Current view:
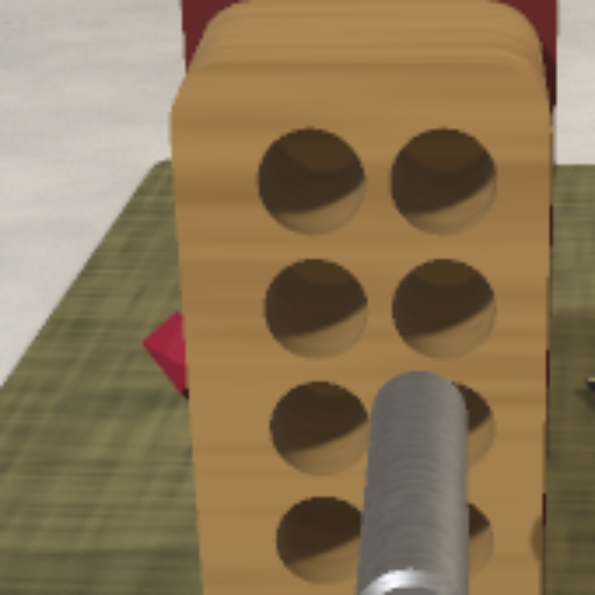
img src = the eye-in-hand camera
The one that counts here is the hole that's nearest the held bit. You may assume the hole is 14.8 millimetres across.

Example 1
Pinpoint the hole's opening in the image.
[444, 310]

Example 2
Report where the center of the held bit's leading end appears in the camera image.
[419, 412]

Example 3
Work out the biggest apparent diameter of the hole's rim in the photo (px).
104 px

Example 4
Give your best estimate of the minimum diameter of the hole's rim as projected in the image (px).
100 px

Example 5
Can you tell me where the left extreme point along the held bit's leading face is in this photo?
[381, 411]

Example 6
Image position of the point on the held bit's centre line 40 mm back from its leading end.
[413, 552]

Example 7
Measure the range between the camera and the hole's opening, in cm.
30.0 cm

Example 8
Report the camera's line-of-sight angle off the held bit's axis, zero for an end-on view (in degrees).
23 degrees

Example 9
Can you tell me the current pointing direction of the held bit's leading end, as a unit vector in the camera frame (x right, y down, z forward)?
[0.00, -0.53, 0.85]

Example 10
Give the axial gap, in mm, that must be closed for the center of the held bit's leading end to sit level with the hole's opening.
36.5 mm

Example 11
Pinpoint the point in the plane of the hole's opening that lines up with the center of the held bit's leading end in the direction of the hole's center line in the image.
[423, 312]

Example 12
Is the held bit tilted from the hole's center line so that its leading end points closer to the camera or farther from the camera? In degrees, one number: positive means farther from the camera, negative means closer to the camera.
0
